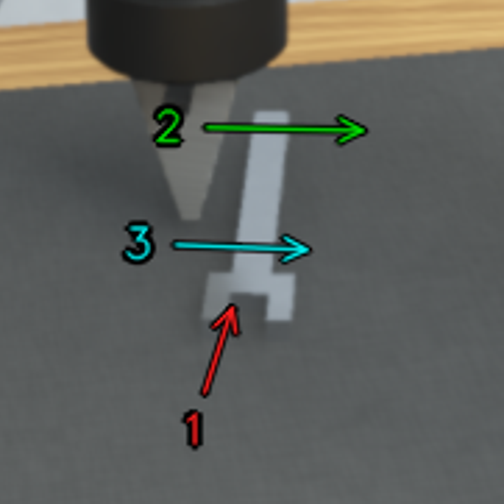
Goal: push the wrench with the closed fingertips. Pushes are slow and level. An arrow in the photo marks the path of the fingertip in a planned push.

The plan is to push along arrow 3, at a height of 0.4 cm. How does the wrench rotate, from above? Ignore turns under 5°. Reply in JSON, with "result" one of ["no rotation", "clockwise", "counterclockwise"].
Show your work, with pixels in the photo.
The push goes from (175, 244) to (306, 249).
In the photo, it goes mostly right.
The center of mass is at (259, 224).
The push's line passes below the center of mass.
Pushing right, below the center of mass, turns it counterclockwise.
Answer: {"result": "counterclockwise"}
